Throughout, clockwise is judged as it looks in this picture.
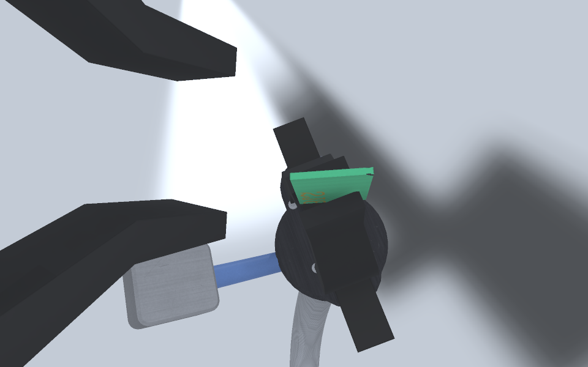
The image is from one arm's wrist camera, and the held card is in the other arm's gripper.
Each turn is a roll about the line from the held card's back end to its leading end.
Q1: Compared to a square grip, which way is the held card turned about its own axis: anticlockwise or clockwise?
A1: clockwise
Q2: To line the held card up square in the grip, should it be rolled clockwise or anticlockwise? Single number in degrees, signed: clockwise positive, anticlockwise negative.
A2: -18
